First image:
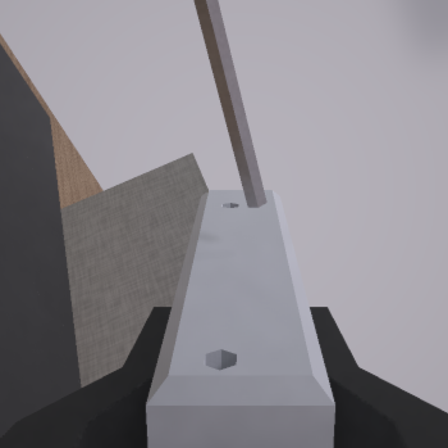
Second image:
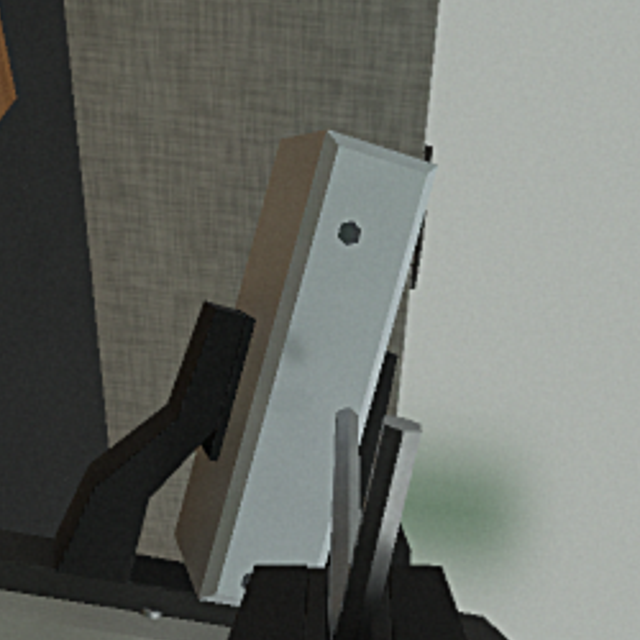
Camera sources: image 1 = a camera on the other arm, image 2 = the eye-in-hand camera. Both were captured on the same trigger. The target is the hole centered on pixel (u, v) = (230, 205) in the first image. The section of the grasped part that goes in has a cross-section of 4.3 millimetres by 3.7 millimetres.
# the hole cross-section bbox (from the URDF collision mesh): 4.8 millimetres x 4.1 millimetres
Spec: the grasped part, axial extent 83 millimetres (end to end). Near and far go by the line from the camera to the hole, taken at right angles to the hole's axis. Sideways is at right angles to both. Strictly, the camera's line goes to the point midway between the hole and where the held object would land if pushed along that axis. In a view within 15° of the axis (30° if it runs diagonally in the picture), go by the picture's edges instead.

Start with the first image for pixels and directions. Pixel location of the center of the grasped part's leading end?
[256, 203]

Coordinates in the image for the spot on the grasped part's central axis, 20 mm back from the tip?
[232, 105]

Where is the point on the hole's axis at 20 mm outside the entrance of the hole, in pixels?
[230, 127]

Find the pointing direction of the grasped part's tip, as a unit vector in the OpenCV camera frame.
[0.23, 0.87, 0.43]

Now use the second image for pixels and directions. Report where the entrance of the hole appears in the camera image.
[349, 233]

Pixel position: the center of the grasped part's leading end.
[346, 417]

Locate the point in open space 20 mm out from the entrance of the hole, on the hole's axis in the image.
[382, 238]

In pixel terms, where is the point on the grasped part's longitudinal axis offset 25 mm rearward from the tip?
[346, 470]

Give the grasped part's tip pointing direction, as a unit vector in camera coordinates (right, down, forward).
[0.01, -0.28, 0.96]

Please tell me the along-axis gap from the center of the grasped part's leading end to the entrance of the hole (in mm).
10

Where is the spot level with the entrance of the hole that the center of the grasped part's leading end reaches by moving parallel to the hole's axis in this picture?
[331, 406]

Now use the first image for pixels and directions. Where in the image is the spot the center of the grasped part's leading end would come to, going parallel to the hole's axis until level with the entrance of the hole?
[256, 253]

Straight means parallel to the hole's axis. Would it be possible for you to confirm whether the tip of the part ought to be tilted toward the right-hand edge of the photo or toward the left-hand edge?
It ought to be tilted toward the left-hand edge.

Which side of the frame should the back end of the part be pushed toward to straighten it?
Right

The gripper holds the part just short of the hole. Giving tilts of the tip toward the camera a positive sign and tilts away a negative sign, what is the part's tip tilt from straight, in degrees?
-11°

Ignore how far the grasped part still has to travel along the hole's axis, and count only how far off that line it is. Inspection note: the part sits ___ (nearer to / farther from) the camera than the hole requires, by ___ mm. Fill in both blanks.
Nearer to, 32 mm

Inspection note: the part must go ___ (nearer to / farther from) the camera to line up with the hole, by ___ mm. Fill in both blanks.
Farther from, 32 mm

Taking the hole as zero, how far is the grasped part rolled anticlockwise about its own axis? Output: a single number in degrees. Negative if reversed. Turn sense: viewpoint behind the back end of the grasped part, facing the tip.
5
